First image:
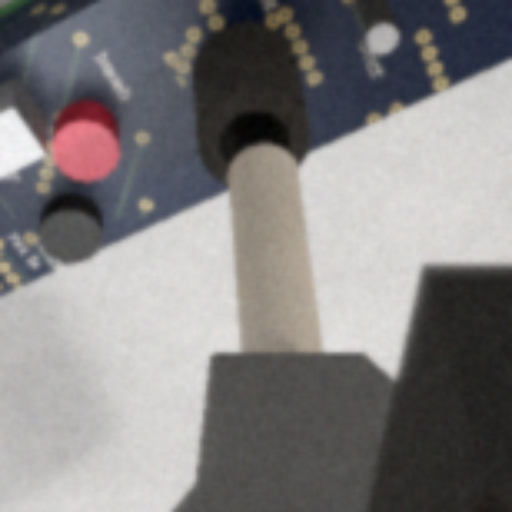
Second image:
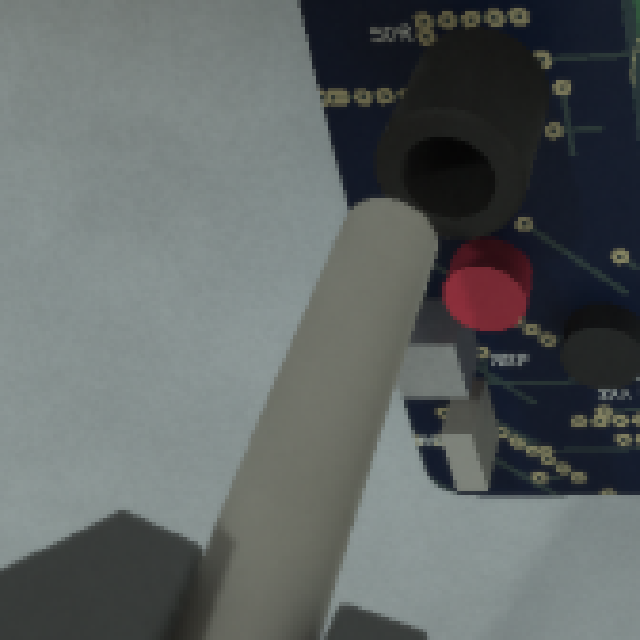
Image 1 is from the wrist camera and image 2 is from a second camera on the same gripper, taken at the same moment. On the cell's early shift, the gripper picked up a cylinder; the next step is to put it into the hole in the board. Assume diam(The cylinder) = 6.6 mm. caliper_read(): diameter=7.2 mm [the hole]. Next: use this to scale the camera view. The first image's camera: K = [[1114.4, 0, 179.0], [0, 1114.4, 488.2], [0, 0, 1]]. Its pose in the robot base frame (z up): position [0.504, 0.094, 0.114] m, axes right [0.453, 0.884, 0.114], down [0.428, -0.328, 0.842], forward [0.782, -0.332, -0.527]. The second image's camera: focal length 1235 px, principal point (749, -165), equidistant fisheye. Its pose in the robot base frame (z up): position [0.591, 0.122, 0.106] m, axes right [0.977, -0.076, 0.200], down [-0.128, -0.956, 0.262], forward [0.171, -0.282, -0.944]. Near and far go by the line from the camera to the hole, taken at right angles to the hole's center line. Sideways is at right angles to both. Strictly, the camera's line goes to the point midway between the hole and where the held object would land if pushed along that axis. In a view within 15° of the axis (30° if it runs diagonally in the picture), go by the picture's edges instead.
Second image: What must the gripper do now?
Shift the cylinder 2 mm right. Then guide it straight in.
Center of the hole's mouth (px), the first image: (254, 143)
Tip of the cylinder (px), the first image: (263, 175)
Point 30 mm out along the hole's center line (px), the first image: (281, 339)
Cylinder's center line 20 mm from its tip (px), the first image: (278, 315)
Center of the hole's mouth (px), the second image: (448, 178)
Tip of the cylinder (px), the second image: (390, 238)
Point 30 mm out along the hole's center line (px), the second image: (345, 464)
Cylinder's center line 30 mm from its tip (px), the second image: (265, 584)
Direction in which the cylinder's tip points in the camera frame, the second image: [-0.03, -0.30, 0.95]
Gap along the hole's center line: 9 mm
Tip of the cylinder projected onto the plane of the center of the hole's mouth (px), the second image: (419, 166)
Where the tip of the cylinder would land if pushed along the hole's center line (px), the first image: (255, 122)

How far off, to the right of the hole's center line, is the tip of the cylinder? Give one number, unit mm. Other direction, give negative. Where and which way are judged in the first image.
0

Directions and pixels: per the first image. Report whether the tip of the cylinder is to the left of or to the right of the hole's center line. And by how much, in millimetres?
0 mm

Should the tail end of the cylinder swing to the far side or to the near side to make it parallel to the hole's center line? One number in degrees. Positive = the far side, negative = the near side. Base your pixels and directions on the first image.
-1
